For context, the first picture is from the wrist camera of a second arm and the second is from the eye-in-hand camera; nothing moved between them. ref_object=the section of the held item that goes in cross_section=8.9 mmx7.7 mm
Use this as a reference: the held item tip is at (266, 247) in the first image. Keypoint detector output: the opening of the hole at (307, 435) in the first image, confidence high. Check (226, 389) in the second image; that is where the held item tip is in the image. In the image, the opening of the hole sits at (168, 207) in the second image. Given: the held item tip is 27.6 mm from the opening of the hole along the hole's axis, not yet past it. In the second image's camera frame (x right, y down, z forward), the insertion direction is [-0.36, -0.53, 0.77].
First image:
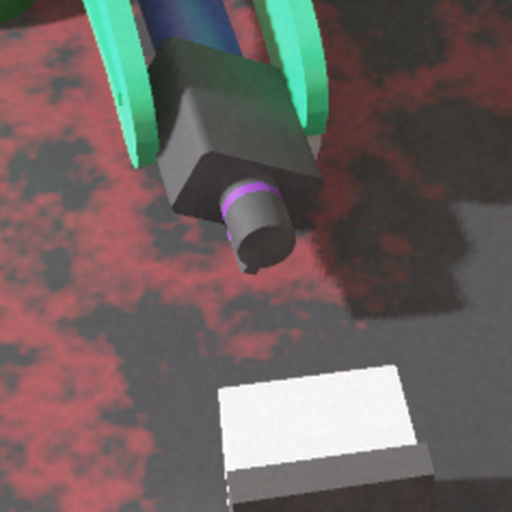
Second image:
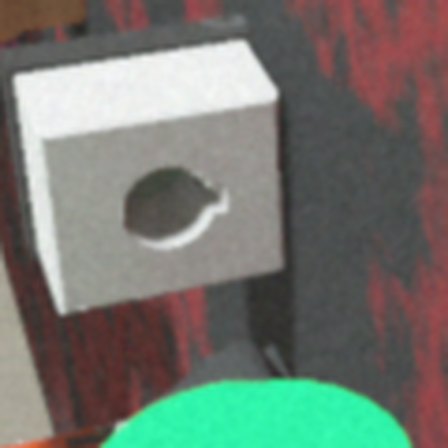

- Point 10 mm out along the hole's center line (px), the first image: (292, 367)
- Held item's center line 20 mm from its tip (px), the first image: (227, 135)
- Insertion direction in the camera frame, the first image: [0.21, 0.83, -0.52]
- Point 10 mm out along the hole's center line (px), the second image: (195, 265)
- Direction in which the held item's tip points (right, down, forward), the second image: [-0.34, -0.45, 0.82]
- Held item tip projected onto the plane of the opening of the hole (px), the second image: (147, 210)
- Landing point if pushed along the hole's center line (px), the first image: (306, 424)

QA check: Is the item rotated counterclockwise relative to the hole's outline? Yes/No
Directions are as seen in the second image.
Yes

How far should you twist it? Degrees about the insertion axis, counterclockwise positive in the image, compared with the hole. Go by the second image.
-29
